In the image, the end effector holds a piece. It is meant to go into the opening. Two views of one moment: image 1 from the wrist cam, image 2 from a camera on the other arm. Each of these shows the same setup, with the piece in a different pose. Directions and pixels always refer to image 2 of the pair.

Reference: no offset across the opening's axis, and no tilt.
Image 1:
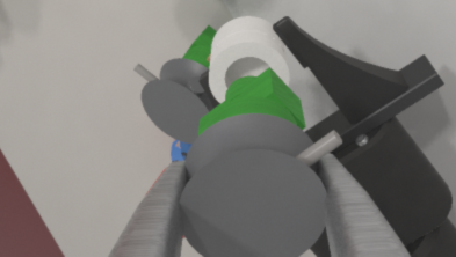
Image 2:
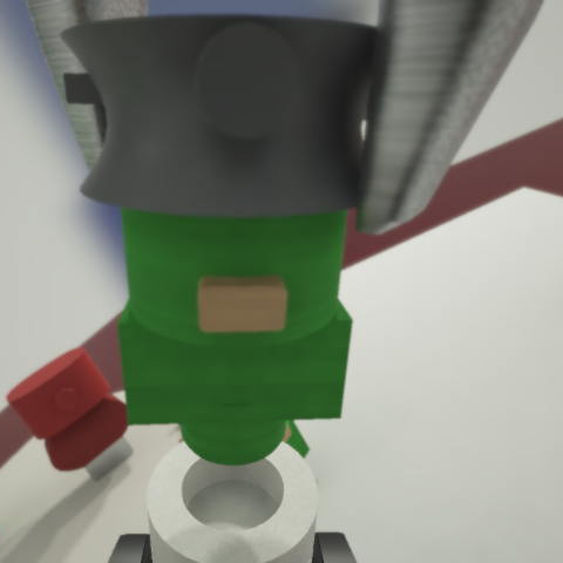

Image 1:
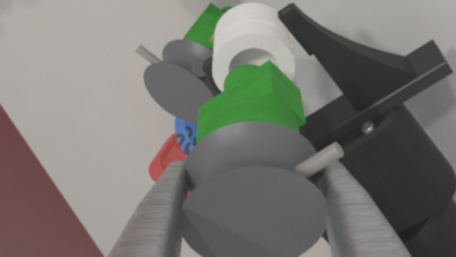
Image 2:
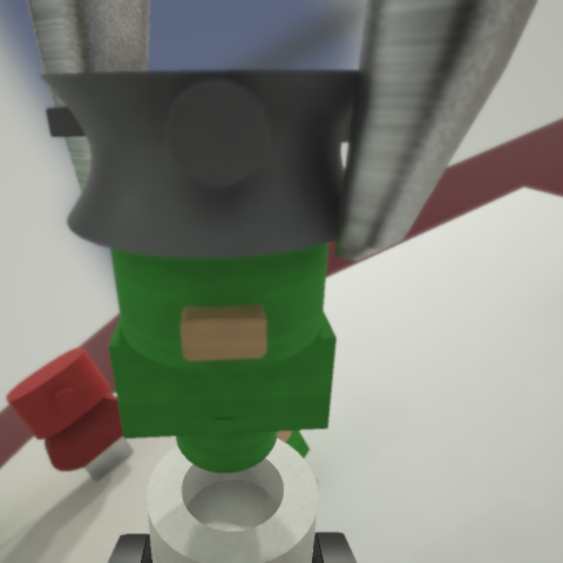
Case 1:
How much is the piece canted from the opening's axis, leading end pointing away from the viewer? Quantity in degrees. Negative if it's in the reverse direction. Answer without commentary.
+3
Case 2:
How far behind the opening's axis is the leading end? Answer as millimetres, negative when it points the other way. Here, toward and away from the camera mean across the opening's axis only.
+2
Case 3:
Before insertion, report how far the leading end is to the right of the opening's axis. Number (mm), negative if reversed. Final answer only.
-1

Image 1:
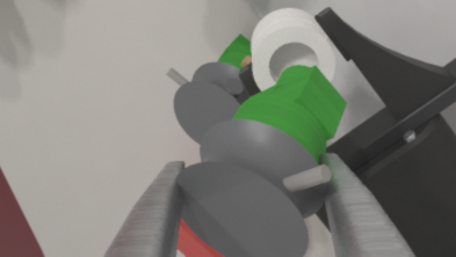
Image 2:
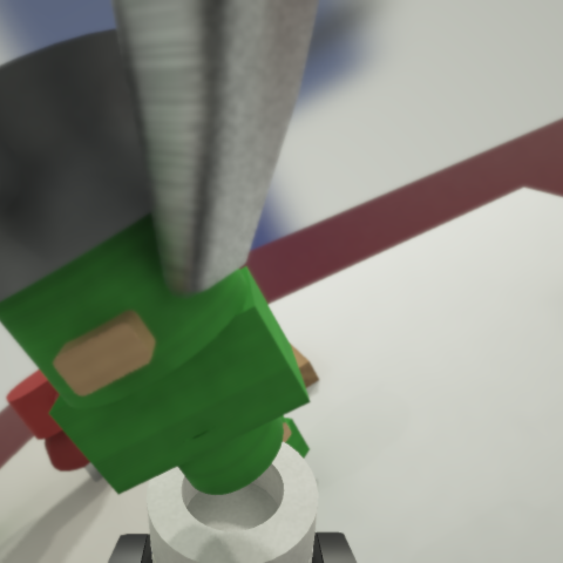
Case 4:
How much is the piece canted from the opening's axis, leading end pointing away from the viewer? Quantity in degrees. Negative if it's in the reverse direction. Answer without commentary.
-1
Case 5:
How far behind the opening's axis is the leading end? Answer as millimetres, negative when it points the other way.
-3
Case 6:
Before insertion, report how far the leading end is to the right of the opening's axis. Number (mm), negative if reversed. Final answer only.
+1

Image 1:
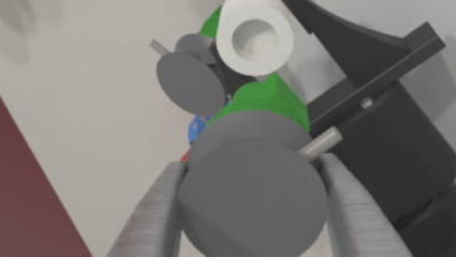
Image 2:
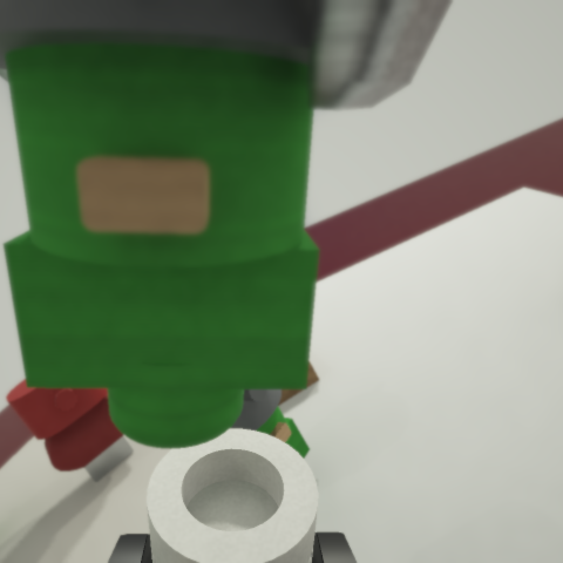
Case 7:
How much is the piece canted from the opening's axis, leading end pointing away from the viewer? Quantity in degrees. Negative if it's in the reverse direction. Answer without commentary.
-2
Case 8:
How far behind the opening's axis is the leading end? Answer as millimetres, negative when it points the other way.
-10
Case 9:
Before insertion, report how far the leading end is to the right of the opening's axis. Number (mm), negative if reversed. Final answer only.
-8
